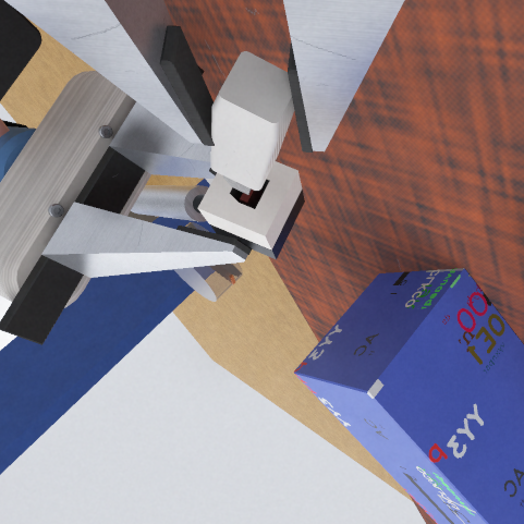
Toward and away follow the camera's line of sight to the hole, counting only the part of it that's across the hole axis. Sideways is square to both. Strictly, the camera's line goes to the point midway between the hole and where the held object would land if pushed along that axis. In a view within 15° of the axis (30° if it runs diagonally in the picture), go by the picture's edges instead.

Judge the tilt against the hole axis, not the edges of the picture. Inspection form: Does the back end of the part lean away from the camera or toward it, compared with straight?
The back end leans 11.4° toward the camera.
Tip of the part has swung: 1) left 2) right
1
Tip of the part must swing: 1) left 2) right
2
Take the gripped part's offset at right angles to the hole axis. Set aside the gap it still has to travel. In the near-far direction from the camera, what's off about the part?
It's too far from the camera.
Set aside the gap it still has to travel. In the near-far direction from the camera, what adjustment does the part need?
Move it nearer the camera.
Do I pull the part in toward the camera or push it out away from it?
Pull it in toward the camera, 1.4 mm.
